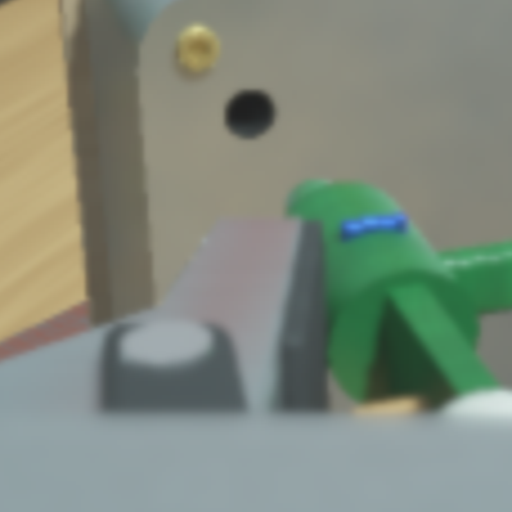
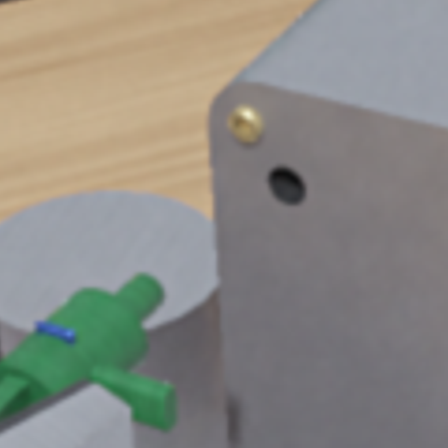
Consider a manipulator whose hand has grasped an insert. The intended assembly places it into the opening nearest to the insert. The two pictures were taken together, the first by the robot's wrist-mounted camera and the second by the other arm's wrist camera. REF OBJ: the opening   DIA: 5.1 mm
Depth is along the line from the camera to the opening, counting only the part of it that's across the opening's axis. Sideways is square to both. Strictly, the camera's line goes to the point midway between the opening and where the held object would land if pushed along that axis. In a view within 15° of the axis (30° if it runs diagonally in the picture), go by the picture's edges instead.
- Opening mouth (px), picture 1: (250, 114)
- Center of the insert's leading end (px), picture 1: (311, 204)
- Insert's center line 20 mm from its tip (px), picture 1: (386, 314)
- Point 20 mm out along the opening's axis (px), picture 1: (306, 193)
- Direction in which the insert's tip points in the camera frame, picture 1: [-0.32, -0.38, 0.87]
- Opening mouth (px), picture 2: (286, 186)
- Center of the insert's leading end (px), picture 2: (148, 289)
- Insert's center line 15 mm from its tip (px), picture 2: (72, 363)
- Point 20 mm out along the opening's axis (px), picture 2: (198, 275)
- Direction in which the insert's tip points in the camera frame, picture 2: [0.52, -0.60, 0.61]
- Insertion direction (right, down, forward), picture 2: [0.51, -0.60, 0.61]
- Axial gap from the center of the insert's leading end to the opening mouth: 27.5 mm
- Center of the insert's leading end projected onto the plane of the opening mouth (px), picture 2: (273, 164)
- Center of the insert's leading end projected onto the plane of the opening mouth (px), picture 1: (232, 92)

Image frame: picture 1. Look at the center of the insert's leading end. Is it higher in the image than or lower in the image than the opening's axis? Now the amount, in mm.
2.4 mm higher

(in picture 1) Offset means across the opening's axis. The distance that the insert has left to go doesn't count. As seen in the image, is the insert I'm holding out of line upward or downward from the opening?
upward

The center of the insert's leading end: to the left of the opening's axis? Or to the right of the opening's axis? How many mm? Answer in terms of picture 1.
1.6 mm left

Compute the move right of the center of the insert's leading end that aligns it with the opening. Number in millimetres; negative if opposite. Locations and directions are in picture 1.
1.6

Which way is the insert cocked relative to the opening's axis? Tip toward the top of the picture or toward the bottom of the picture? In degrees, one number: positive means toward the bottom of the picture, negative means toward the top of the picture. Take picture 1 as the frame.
0

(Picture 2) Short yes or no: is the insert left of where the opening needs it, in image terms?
Yes

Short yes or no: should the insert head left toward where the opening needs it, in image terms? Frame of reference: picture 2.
No
